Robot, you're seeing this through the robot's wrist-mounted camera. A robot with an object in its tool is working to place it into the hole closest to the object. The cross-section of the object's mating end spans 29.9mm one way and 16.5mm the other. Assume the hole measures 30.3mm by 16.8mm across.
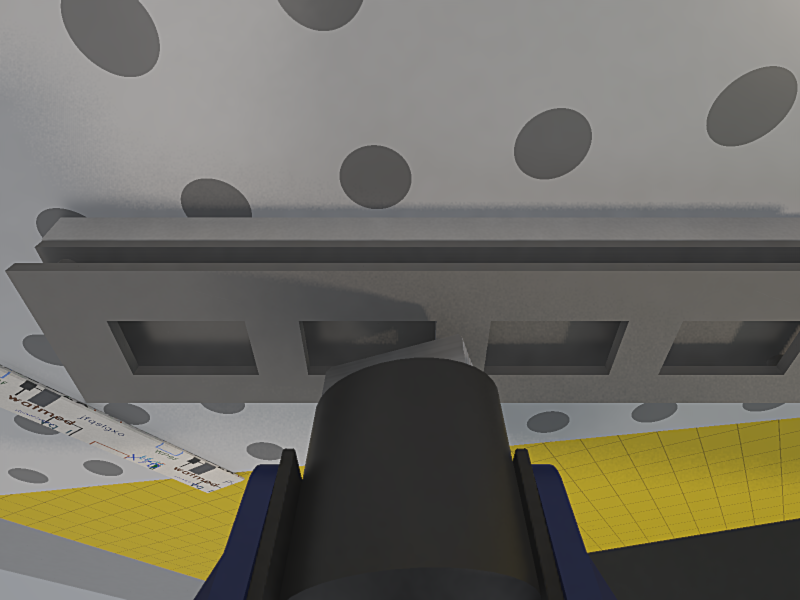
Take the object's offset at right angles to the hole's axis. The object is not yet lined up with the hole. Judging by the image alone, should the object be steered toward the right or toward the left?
Toward the left
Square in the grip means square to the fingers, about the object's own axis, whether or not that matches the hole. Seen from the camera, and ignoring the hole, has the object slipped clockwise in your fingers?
No
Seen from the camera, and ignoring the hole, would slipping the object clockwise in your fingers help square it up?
Yes
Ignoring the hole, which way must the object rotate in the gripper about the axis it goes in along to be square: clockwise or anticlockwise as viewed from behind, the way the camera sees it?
clockwise
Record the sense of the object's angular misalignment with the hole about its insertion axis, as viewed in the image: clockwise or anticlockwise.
anticlockwise
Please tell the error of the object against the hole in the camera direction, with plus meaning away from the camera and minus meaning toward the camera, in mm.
+1.0 mm
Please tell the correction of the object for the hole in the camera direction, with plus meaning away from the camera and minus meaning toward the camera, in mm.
-1.0 mm
